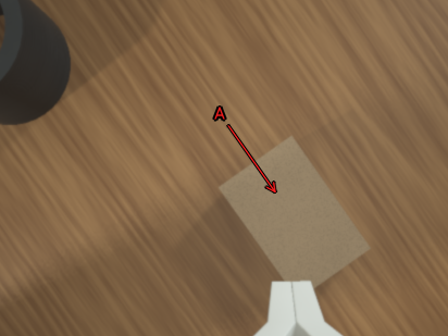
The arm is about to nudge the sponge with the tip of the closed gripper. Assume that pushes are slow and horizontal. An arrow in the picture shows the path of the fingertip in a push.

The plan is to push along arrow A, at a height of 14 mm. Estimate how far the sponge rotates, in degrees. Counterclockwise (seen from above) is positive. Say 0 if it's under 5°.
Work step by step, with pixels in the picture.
The push goes from (228, 125) to (275, 191).
In the picture, it goes mostly down.
The center of mass is at (293, 218).
The push's line passes through the center of mass.
Pushing down, through the center of mass, slides it with almost no turn.
Answer: 0
